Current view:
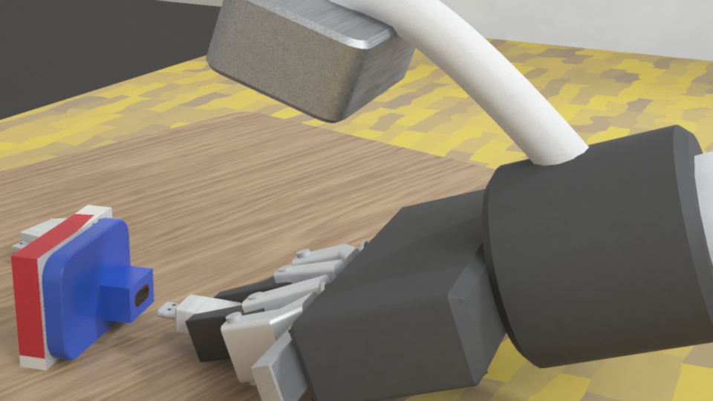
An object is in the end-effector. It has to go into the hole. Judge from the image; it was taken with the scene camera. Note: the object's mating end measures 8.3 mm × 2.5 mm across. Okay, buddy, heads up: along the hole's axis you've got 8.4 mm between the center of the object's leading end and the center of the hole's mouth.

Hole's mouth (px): [142, 295]
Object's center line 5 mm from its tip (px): [176, 311]
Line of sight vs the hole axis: 66 deg
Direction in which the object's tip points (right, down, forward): [-0.96, -0.14, 0.23]
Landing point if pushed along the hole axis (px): [137, 305]
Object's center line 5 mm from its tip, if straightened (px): [176, 311]

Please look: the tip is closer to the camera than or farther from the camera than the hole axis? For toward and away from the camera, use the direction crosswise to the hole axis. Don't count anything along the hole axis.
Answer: Closer

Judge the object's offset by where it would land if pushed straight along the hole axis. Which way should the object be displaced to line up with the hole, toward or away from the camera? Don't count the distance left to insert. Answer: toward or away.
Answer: away

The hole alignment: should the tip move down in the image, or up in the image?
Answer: Up

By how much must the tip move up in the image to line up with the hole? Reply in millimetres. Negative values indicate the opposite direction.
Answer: 3.5

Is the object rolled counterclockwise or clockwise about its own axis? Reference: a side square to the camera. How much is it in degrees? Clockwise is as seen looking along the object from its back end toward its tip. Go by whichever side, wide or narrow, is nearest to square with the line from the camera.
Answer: Counterclockwise, 27 deg

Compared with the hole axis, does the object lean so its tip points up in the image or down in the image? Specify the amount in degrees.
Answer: Up, 2 deg
